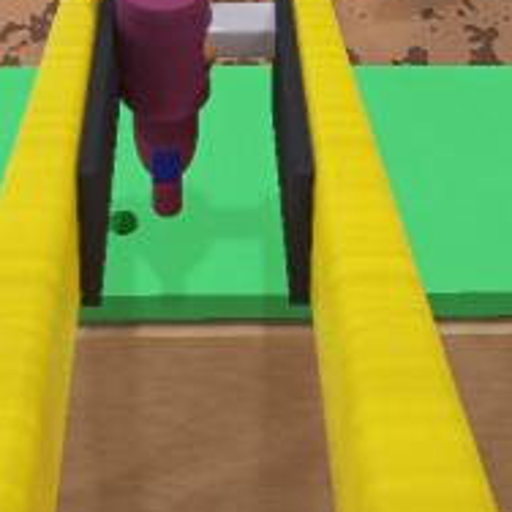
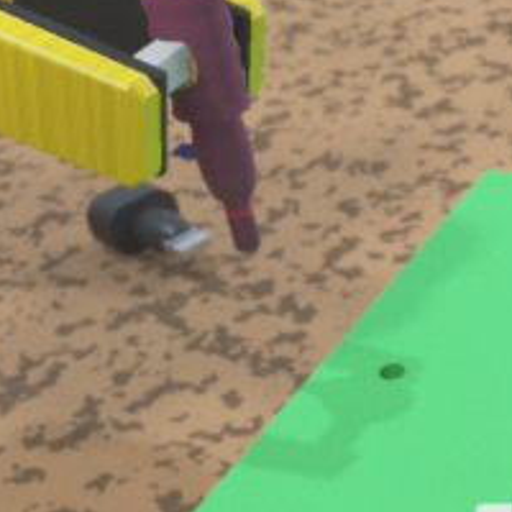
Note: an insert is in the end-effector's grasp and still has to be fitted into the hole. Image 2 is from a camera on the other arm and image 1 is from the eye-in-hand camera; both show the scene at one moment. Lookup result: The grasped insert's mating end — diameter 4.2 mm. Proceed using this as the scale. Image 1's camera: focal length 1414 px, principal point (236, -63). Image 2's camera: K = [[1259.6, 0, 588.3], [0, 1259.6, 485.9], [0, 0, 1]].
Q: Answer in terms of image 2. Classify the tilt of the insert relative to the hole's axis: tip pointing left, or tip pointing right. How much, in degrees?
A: 0°
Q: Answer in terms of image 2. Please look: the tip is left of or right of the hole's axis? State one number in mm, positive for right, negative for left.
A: -18.3
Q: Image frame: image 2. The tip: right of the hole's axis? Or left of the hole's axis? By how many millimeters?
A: 18.3 mm left
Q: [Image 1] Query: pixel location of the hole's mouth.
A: (123, 222)
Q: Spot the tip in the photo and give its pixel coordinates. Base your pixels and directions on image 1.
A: (167, 205)
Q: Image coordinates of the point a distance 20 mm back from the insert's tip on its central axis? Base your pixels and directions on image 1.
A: (165, 103)
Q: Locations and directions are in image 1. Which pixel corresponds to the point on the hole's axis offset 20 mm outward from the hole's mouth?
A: (118, 136)
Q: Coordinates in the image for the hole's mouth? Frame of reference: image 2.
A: (392, 371)
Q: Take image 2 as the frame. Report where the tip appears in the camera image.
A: (248, 245)
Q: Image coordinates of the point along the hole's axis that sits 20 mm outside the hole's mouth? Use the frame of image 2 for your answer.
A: (373, 271)
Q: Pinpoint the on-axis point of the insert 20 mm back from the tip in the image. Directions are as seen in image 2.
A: (217, 127)
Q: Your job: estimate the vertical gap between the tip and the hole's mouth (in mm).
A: 26.2
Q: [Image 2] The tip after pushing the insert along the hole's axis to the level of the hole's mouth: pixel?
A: (282, 378)
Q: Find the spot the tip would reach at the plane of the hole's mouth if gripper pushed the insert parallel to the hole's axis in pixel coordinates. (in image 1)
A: (169, 319)
